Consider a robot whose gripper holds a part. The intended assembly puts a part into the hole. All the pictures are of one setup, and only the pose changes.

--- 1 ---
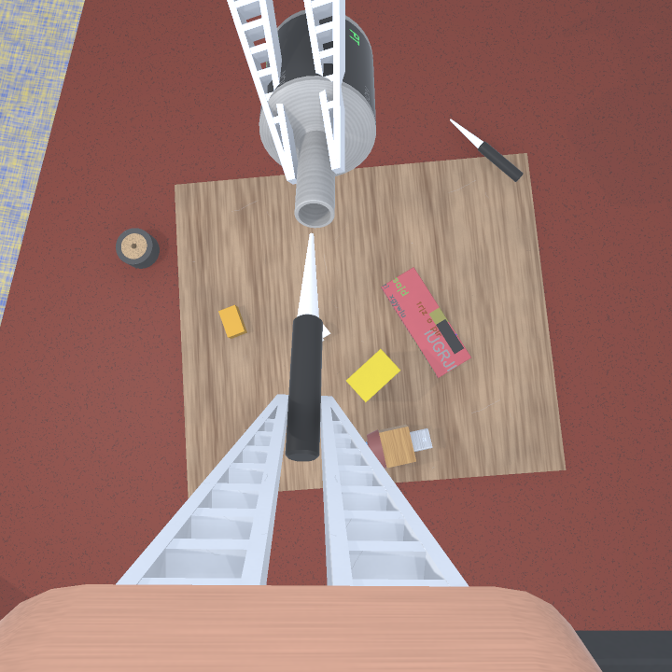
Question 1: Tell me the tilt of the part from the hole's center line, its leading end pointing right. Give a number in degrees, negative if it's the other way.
0
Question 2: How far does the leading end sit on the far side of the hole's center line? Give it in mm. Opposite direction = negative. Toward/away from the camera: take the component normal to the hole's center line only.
0.1
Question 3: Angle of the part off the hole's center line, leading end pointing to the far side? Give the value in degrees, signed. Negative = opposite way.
0
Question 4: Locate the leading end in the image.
x=311, y=234

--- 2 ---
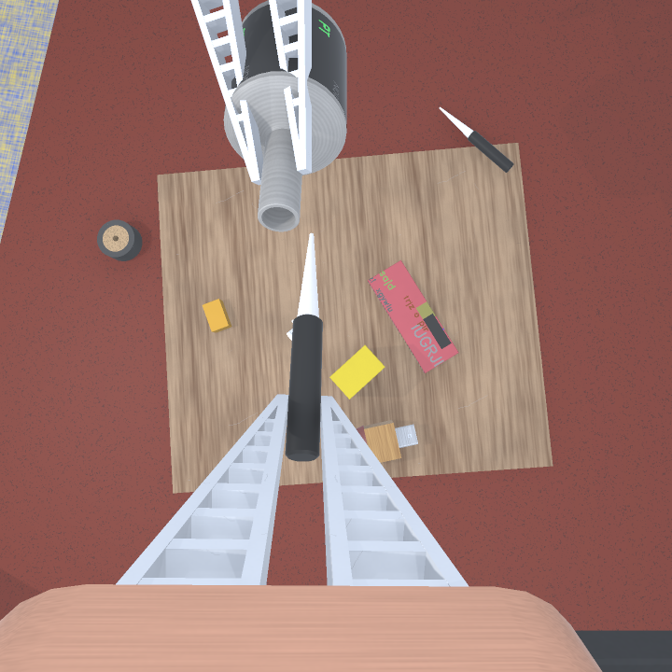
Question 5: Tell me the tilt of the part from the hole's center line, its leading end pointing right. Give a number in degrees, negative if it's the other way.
0
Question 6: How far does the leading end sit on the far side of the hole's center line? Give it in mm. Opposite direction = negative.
4.6
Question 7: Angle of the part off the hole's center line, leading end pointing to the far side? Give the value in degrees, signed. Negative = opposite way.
2
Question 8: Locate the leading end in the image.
x=311, y=234

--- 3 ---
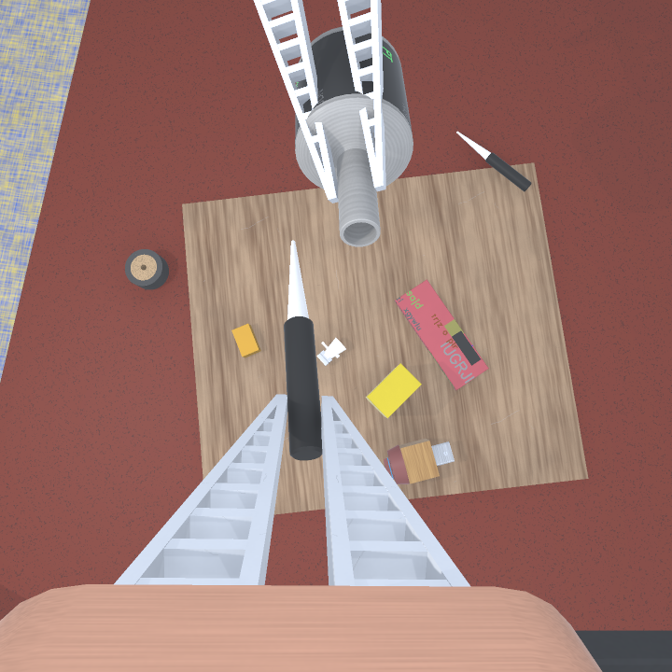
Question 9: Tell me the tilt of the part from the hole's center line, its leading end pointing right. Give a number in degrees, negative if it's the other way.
-4
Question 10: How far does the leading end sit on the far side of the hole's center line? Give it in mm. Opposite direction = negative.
4.1
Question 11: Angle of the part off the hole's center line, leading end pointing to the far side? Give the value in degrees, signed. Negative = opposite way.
2
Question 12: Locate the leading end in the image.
x=293, y=241

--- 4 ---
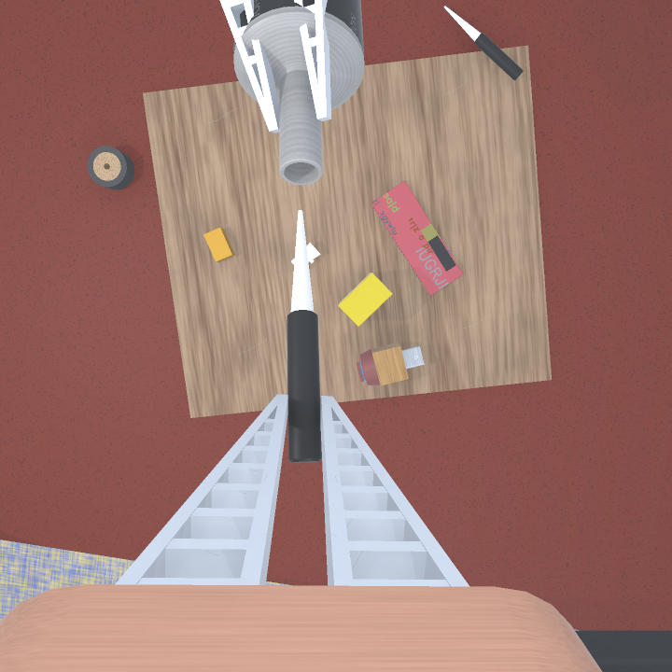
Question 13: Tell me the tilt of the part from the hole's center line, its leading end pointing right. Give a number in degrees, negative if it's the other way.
0
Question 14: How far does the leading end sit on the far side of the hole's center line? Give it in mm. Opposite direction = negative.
-1.5
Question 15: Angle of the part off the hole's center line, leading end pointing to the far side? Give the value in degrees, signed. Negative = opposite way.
0
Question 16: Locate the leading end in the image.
x=300, y=211
